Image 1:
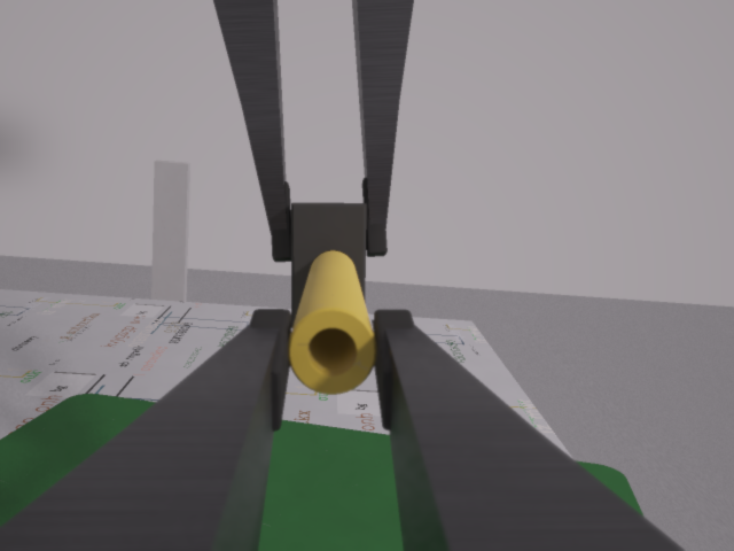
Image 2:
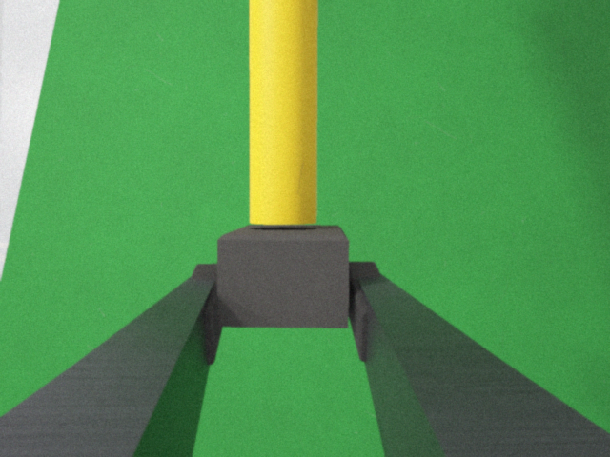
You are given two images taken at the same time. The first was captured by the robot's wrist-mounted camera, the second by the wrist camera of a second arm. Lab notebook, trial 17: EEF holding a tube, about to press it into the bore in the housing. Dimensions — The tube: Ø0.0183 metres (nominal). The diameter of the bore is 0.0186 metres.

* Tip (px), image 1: (332, 273)
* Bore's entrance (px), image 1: (332, 273)
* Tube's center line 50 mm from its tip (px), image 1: (332, 291)
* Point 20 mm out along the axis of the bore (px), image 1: (332, 279)
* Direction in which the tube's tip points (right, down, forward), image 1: [-0.05, -0.12, 0.99]
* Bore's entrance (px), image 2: (283, 228)
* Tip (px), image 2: (283, 222)
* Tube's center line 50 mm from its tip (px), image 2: (283, 38)
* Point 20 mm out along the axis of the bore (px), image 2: (283, 155)
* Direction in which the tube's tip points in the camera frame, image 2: [0.00, 1.00, 0.06]
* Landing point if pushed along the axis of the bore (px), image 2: (283, 228)
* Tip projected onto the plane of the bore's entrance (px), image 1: (332, 273)
